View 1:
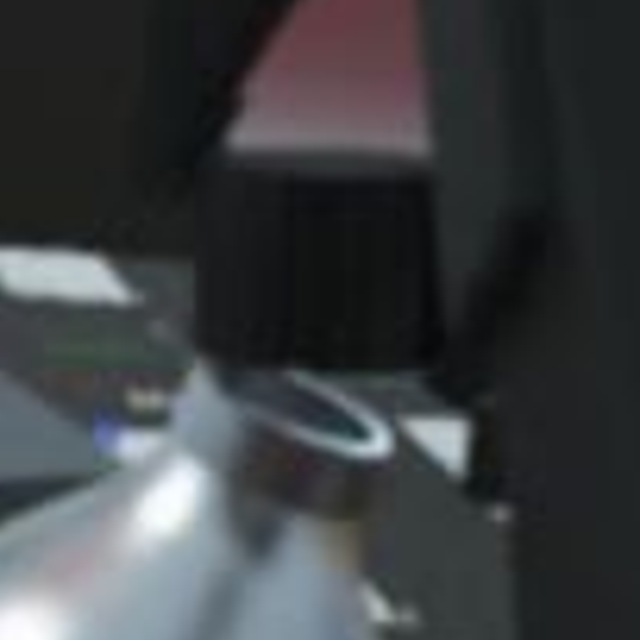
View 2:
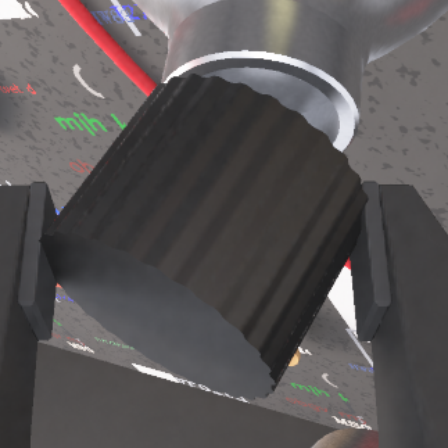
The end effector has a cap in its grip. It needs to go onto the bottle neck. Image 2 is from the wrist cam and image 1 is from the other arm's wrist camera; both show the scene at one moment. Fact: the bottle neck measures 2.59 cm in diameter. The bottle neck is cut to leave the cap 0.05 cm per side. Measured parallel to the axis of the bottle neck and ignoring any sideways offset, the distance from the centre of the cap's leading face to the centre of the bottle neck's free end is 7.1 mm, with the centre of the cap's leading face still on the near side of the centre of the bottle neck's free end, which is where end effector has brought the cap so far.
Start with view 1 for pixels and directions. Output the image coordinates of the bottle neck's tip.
[295, 402]
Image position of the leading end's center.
[320, 352]
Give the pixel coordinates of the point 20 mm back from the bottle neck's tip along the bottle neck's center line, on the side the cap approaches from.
[358, 255]
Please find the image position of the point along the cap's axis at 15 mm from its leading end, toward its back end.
[323, 230]
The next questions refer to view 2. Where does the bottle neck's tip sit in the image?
[256, 121]
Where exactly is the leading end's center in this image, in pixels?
[252, 167]
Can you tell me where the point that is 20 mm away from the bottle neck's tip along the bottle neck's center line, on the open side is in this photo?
[235, 259]
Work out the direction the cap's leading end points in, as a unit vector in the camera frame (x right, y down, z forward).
[0.51, -0.76, 0.40]
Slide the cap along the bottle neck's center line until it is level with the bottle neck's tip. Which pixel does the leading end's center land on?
[259, 121]
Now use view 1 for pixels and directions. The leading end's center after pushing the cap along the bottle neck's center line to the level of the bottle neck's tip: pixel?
[298, 403]
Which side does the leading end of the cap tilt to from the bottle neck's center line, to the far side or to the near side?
near side
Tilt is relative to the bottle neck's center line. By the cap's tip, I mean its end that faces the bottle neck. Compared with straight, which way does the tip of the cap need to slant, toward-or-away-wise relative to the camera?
Away from the camera
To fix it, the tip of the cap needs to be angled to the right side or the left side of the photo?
It needs to be angled to the left side.
